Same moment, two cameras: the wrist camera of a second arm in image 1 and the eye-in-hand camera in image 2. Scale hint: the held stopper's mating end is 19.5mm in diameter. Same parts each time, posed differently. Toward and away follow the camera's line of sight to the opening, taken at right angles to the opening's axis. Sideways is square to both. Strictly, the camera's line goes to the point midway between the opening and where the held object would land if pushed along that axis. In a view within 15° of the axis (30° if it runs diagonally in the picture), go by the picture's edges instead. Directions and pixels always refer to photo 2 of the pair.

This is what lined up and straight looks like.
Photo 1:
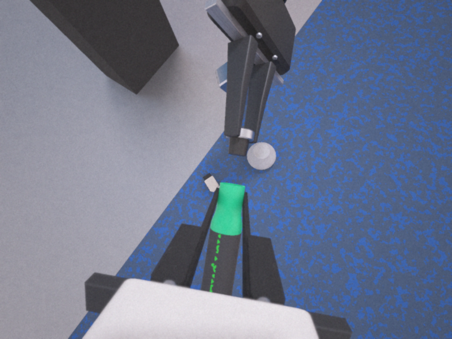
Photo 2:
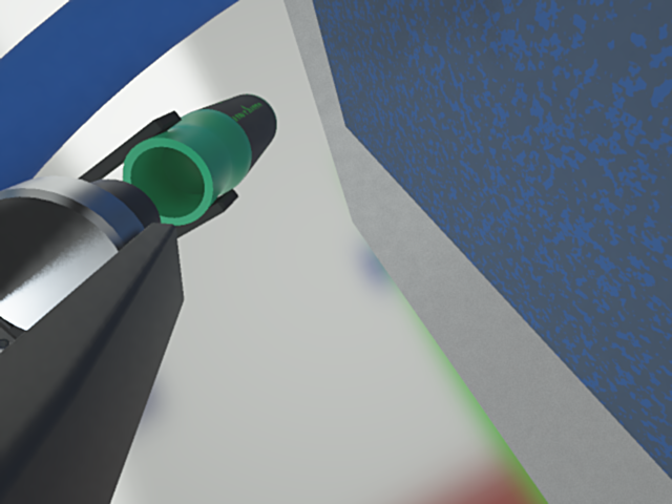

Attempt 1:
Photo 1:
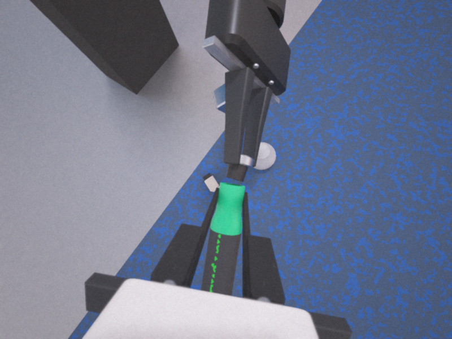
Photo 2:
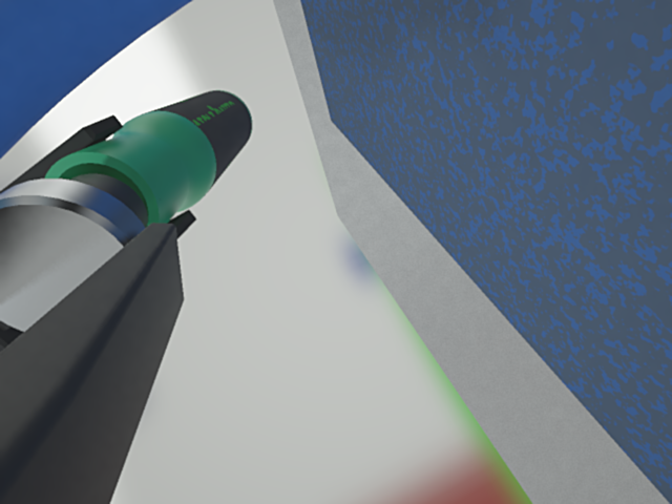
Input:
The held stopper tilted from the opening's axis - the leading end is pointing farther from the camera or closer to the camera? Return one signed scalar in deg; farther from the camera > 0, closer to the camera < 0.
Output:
+4
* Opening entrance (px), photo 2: [101, 208]
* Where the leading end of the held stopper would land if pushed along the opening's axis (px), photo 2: [112, 206]

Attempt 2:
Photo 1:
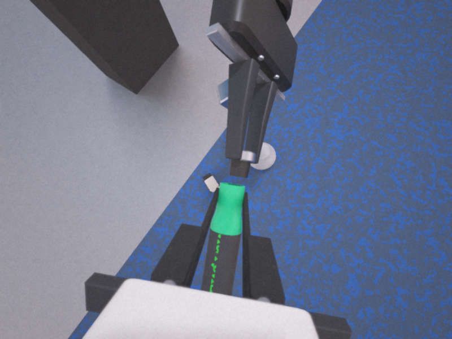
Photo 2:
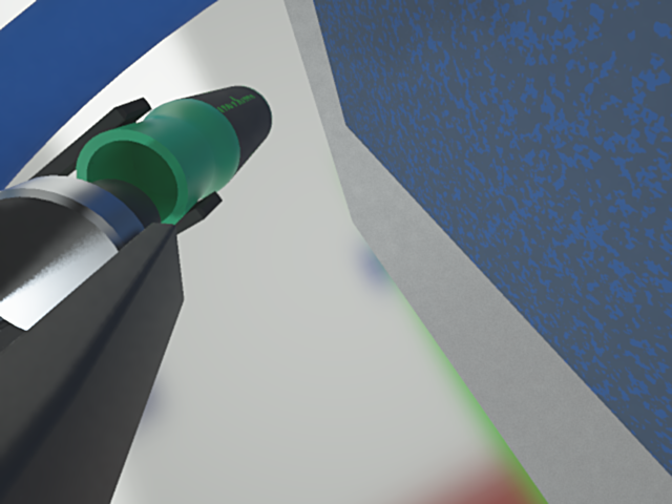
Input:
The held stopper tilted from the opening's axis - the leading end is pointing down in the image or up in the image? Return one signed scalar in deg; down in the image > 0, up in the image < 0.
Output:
0
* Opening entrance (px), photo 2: [132, 185]
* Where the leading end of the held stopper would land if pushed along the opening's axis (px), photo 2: [136, 207]

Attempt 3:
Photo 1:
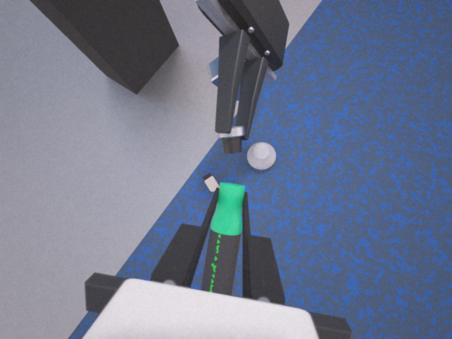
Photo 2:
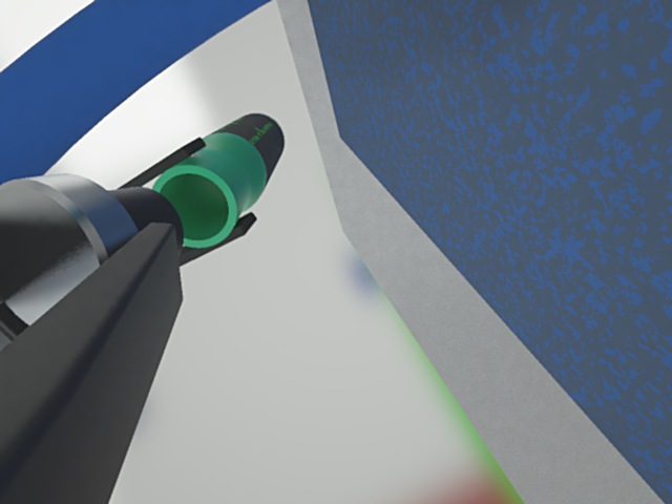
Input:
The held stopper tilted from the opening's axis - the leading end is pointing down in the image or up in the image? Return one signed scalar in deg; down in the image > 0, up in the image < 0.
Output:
+5
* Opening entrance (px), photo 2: [193, 208]
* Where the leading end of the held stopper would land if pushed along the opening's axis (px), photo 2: [191, 190]

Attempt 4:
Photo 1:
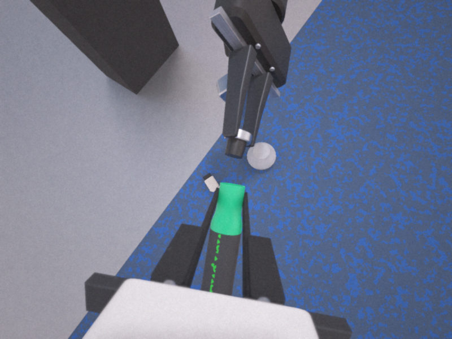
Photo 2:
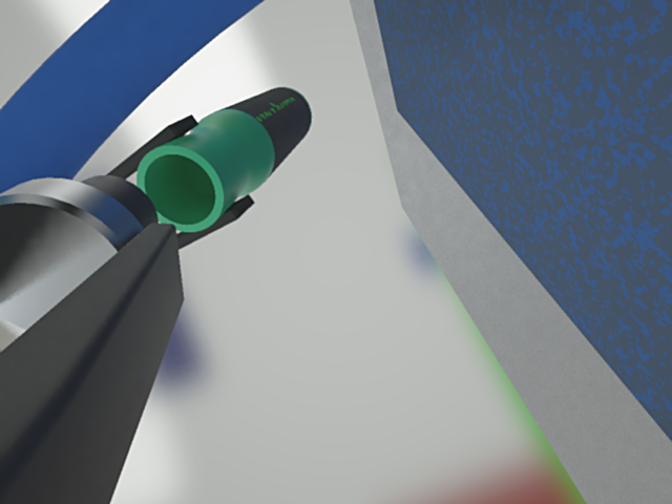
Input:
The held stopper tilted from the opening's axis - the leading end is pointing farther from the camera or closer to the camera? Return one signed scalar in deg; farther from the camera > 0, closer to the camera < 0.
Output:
+7
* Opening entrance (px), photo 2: [179, 190]
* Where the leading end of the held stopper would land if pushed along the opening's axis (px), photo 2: [174, 178]

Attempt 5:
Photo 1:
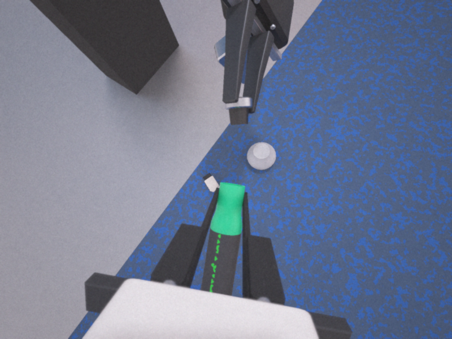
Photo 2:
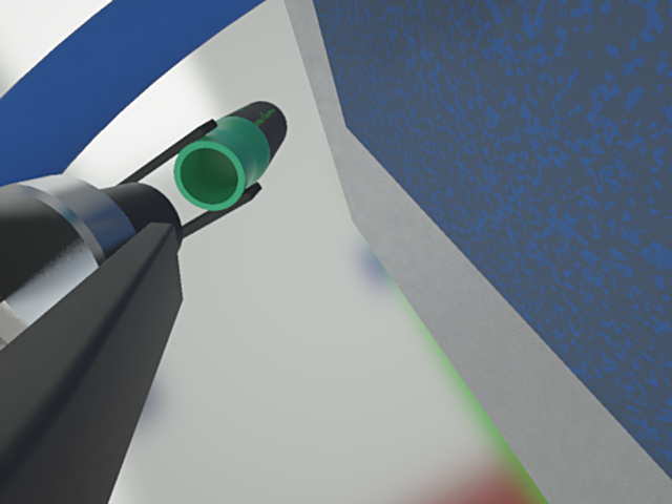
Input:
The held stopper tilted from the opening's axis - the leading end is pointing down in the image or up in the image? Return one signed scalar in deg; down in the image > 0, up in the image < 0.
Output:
+2
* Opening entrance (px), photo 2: [209, 177]
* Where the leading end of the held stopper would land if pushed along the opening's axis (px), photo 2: [217, 162]
